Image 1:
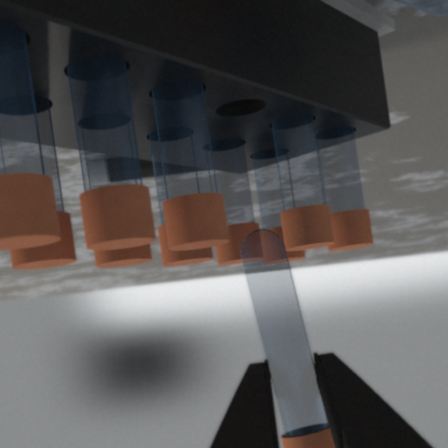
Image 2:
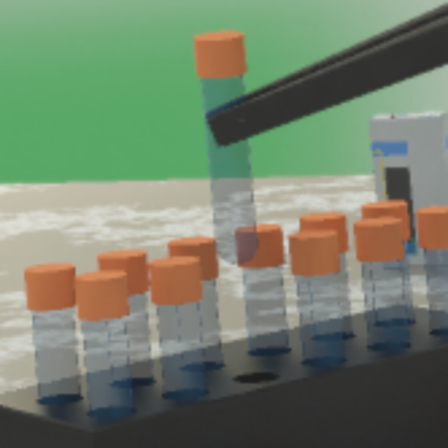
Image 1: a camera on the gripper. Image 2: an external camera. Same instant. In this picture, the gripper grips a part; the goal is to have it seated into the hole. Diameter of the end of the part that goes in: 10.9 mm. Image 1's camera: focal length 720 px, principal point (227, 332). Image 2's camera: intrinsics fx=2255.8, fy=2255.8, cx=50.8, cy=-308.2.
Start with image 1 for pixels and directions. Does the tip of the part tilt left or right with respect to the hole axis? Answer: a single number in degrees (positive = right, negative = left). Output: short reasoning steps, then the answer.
Tip at (257, 230)
50 mm back along its center line: (307, 431)
If it were straight, that would be at (286, 435)
The difference has a component of 21.4 px right
At about 4.14 px/mm, that's 21.4 / 4.14 = 5.2 mm
Its rear end leans asin(5.2 / 50) = 6° that way, so its tip points left
=> -6

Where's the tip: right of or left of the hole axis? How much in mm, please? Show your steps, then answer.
Tip at (257, 230), hole at (241, 108)
Gap along the axis ≈ 29.2 mm
Pushed straight in, it lands at (240, 110)
Its miss has a component of 0.5 px left
Scale that way ≈ 4.17 px/mm
Offset = 0.5 / 4.17 = 0.1 mm
=> Left, 0.1 mm

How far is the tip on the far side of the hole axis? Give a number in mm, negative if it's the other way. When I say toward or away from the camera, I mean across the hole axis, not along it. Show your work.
Image 1: tip at (257, 230), hole at (241, 108)
Image 2: tip at (238, 263), hole at (256, 377)
Let g be the gap along the axis, d the offset away from image 1's camera, and s the offset to the right in image 1
s ≈ -0.1 mm
In image 1 it looks 28.6 mm out along the axis: 0.96 g + 0.29 d = 28.6
In image 2 it looks -2.0 mm across the axis (right is positive): -1.0 d + 0.06 s = -2.0
Solving: g = 29.2 mm, d = 2.0 mm
=> +2.0
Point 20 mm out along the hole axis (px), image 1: (252, 190)
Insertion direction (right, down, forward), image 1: [-0.14, -0.99, 0.00]
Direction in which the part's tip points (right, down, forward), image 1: [-0.24, -0.97, 0.00]
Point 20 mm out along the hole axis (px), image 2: (249, 299)
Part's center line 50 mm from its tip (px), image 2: (221, 72)
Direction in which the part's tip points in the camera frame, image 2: [0.09, 1.00, 0.01]
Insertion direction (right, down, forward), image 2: [0.08, 0.99, -0.10]
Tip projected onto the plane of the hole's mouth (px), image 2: (248, 378)
